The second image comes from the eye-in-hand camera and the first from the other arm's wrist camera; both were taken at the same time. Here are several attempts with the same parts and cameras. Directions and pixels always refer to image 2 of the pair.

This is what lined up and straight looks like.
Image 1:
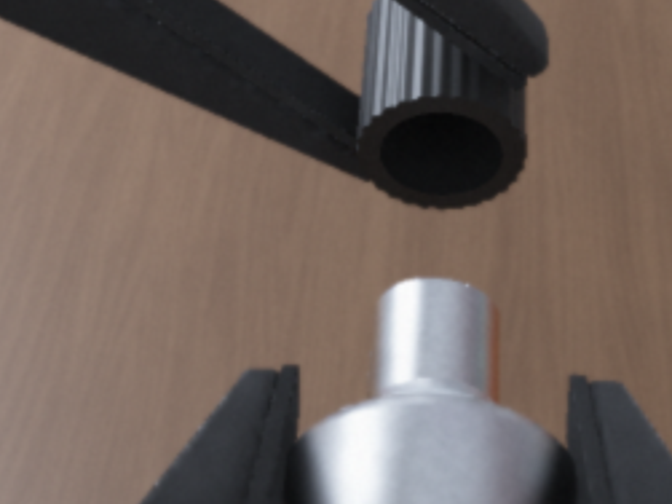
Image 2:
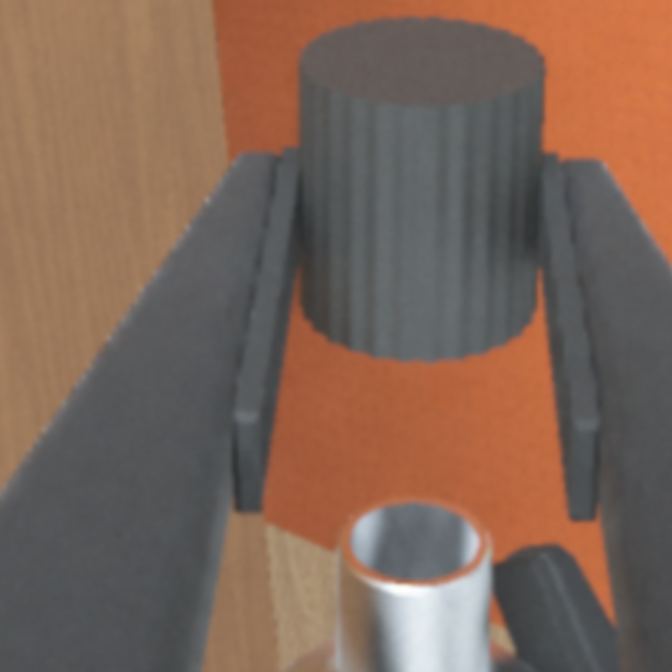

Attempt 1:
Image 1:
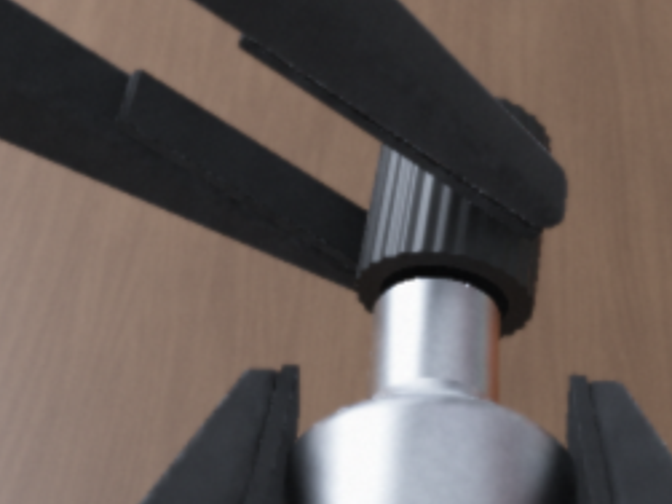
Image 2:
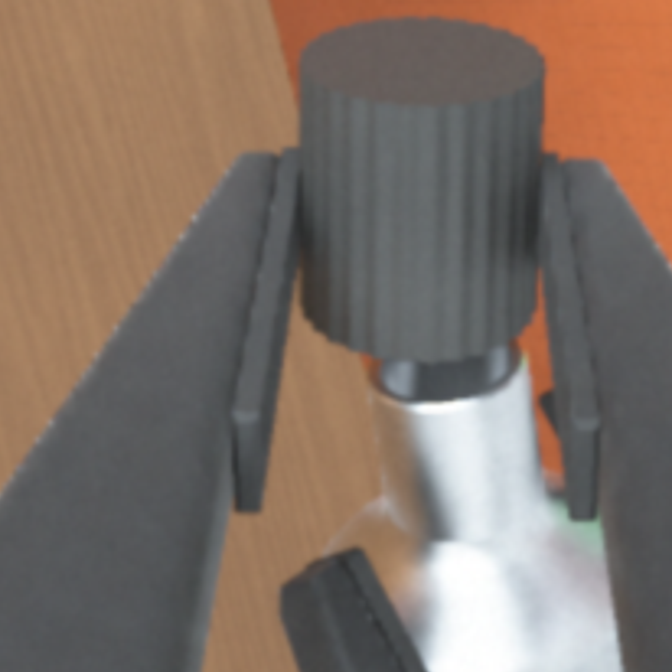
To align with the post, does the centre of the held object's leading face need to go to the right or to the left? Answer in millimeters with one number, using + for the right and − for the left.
1.3

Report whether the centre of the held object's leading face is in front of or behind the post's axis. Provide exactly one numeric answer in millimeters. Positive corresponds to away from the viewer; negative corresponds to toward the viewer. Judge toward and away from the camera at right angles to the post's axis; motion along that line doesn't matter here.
2.5

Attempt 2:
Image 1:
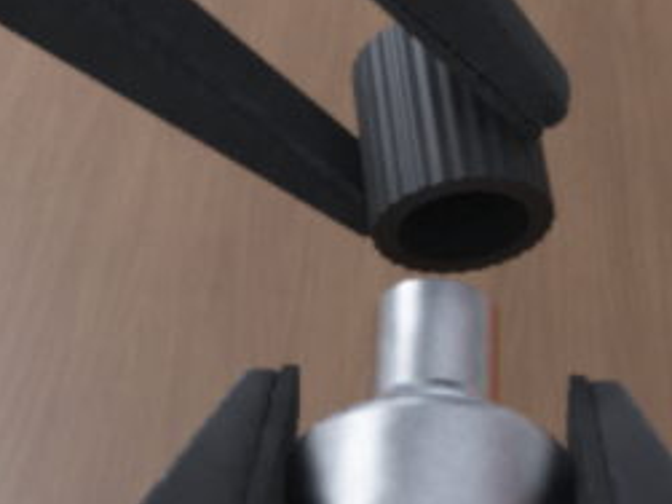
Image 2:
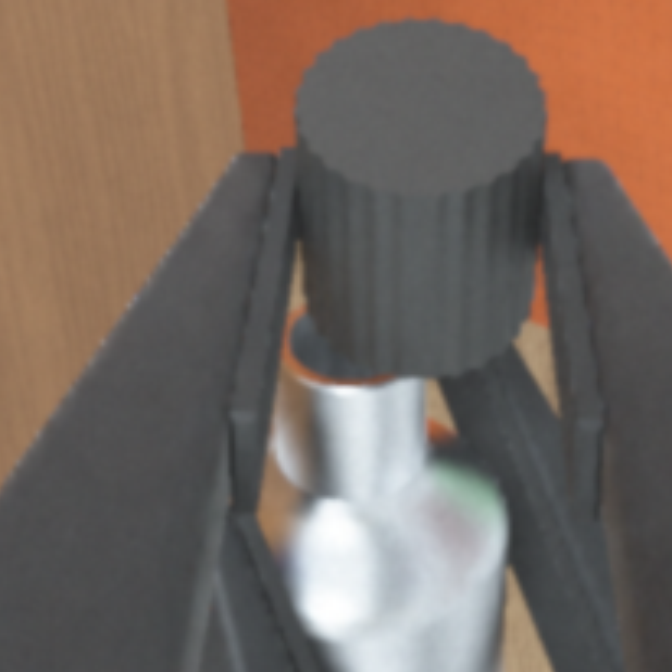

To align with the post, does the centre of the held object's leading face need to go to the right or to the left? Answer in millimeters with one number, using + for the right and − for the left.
-5.3

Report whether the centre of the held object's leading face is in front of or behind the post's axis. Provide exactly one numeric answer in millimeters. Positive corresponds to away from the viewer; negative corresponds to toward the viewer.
-1.9
